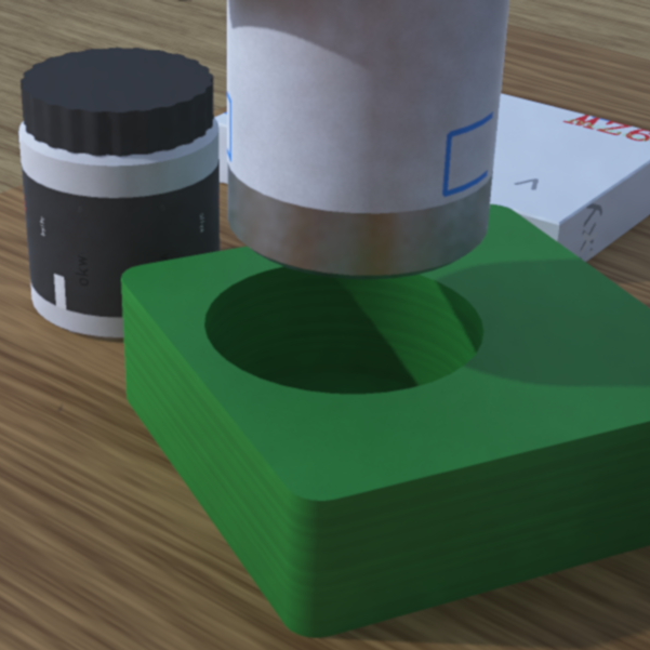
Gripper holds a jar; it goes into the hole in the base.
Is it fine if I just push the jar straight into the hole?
Yes. It's lined up and straight, so push it straight in.
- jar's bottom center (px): (357, 225)
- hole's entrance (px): (343, 322)
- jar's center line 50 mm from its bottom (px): (367, 9)
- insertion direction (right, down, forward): [-0.02, 0.85, 0.52]
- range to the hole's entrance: 36.7 cm
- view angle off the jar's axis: 65 deg
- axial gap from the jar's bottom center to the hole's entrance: 25.4 mm
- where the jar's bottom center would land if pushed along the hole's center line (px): (352, 322)
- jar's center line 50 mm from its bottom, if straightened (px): (366, 9)
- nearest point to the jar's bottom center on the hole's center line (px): (347, 225)
